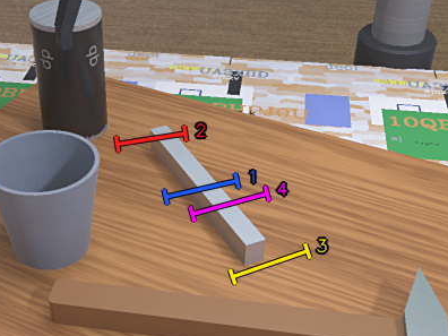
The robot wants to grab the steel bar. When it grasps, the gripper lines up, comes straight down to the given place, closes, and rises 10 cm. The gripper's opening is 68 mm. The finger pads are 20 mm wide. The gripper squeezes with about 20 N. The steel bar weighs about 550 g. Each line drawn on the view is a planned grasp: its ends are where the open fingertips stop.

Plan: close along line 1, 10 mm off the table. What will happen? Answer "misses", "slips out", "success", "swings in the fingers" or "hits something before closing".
success
